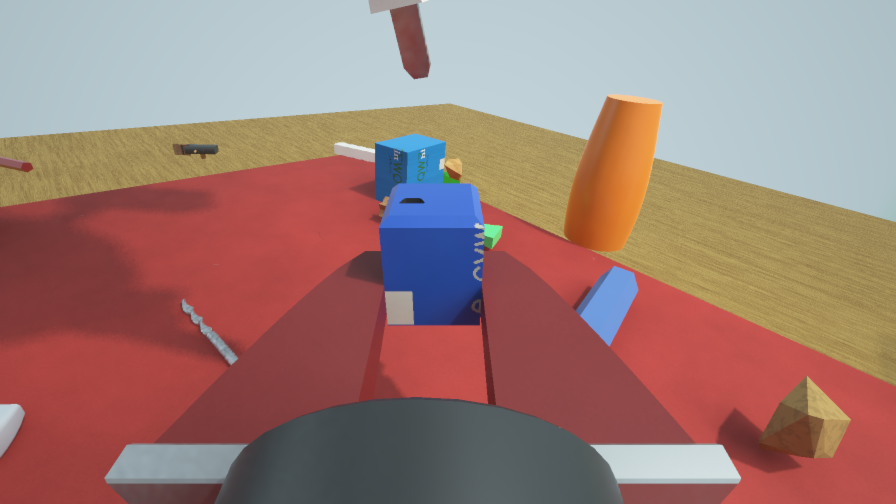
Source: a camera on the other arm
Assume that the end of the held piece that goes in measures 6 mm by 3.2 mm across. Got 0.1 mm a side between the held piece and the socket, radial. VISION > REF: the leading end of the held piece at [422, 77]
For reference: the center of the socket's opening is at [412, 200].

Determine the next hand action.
Tilt the held piece's rear end 12° right and 3° away from the camera, pivoting on its tip. Twist it 18° counterclockwise, as seen from its rear end. Move the held piece 3.2 mm left and 1.7 mm away from the camera. Then guide it straight in.
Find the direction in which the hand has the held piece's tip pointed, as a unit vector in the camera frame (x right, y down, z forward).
[0.20, 0.81, 0.55]
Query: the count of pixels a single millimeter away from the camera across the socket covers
1.5
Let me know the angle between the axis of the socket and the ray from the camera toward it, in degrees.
68°
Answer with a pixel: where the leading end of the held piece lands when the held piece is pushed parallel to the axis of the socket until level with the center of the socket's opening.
[425, 203]
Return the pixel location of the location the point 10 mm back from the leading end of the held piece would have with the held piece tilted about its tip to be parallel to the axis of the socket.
[420, 22]
